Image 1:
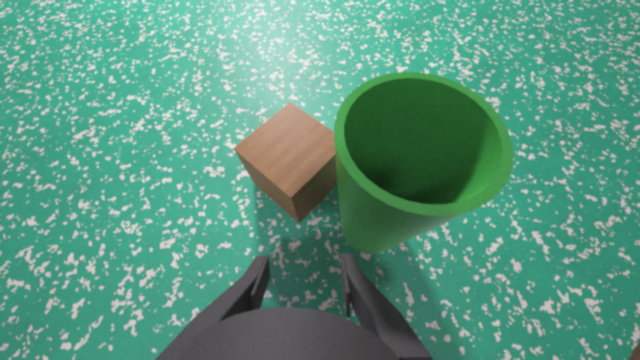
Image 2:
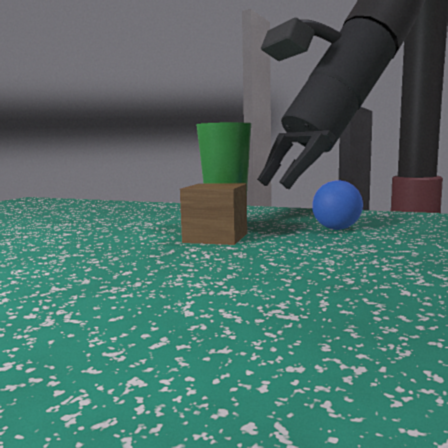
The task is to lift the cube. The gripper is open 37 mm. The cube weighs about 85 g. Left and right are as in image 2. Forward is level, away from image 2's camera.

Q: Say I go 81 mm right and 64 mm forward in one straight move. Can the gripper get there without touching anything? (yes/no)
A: yes
